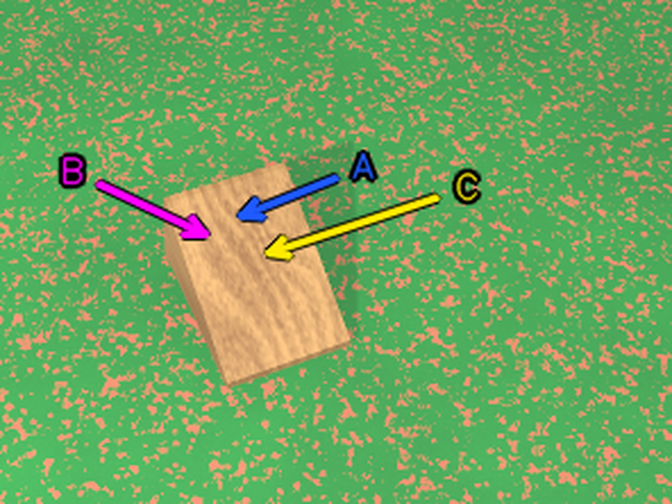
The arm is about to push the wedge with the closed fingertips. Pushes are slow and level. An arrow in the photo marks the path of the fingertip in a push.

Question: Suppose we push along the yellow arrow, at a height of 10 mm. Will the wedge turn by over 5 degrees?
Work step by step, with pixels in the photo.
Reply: The push goes from (436, 198) to (269, 253).
In the photo, it goes mostly left.
The center of mass is at (246, 262).
The push's line passes through the center of mass.
Pushing left, through the center of mass, slides it with almost no turn.
Answer: No.
